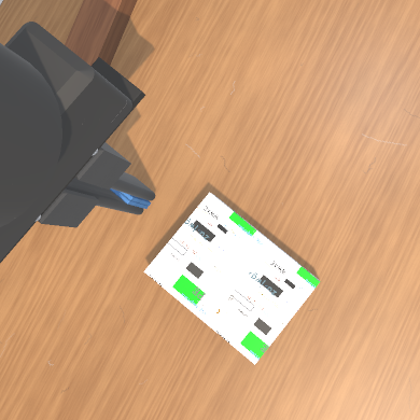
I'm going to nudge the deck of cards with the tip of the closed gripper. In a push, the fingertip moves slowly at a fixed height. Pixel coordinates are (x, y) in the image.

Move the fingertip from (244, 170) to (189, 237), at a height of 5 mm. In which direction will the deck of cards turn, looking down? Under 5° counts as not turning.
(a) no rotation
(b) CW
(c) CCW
c
